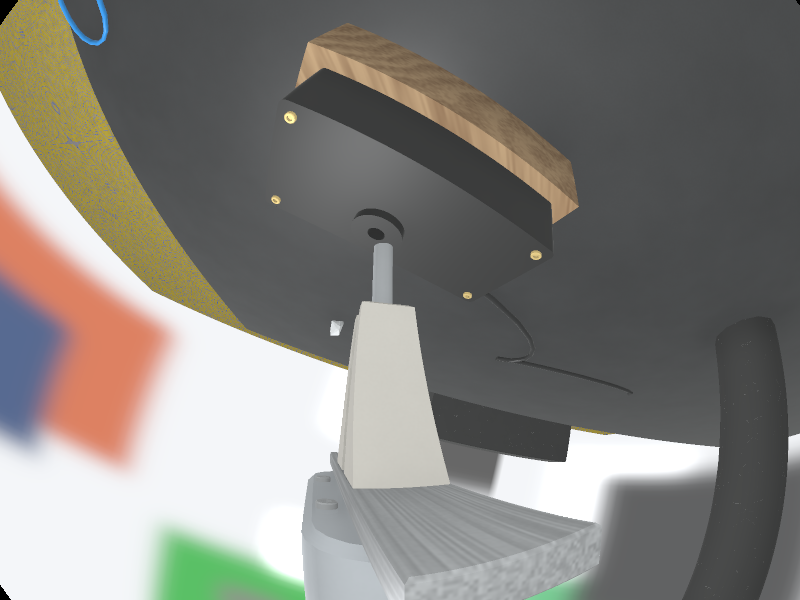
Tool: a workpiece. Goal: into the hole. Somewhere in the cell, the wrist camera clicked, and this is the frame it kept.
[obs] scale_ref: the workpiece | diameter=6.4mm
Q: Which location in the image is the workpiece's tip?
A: [383, 247]

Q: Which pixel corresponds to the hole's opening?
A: [376, 234]

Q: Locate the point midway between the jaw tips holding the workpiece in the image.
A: [383, 311]

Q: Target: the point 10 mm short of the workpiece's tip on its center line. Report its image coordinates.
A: [382, 274]

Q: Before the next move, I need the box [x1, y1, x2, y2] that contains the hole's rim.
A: [367, 227, 384, 240]

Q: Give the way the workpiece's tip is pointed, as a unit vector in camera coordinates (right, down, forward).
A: [-0.01, -0.95, 0.33]

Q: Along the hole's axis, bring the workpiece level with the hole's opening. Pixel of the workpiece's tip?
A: [393, 222]

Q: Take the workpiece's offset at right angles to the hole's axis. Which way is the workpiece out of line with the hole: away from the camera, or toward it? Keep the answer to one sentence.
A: It is out of line toward the camera.

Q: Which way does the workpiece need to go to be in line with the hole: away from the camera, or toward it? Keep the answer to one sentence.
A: It needs to go away from the camera.

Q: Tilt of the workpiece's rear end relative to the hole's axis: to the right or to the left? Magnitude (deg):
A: Right, 18°

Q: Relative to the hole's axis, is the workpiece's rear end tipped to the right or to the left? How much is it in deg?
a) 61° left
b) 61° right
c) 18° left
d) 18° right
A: d

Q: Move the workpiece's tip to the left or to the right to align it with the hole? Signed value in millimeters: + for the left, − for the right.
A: +4.3

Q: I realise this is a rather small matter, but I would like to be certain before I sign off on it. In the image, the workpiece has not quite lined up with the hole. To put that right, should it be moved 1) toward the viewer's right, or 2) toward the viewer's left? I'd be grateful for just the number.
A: 2
